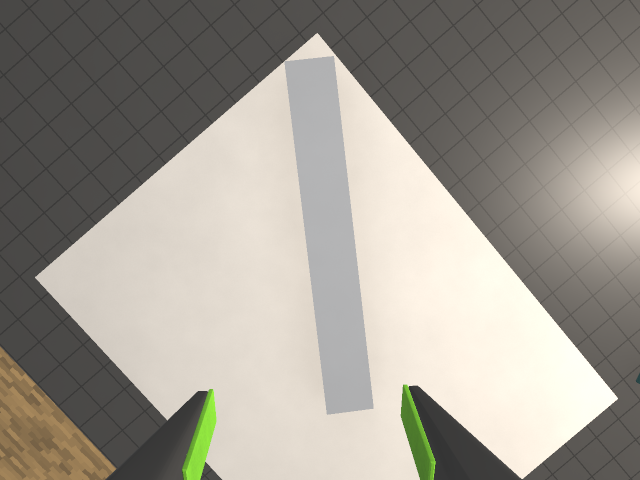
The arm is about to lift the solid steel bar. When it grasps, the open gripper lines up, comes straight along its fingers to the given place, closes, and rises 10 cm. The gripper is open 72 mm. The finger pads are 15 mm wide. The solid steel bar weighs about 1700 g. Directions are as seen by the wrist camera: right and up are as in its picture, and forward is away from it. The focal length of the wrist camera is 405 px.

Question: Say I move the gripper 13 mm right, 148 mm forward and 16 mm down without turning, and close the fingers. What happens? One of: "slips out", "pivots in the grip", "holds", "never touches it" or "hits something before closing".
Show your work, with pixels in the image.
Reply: Open fingertips: [283, 345] and [378, 343]
Their height above the table: 6 mm
Way in: clear.
The fingers overlap it by 23 mm from their tips.
Width at the pads: 34 mm
Once gripped, the pads press on it head-on.
Weight: about 1700 g
Center of mass: [329, 238]
That's more twist than the pads can resist.
Answer: pivots in the grip
